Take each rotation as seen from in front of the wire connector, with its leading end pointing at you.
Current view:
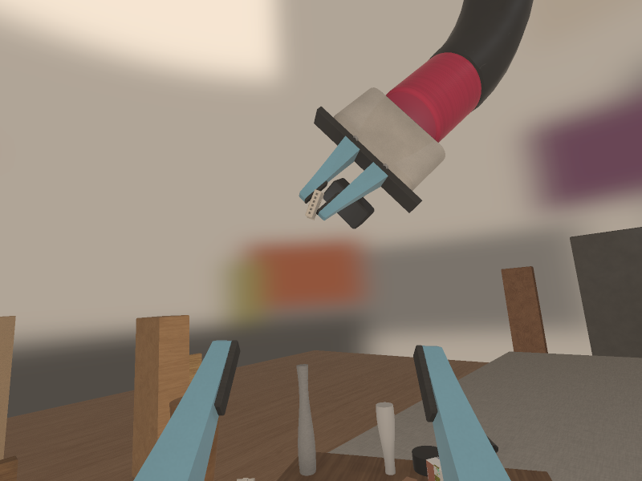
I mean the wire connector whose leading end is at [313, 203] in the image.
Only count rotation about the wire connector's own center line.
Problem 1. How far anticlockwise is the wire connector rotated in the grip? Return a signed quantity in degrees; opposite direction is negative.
23.4
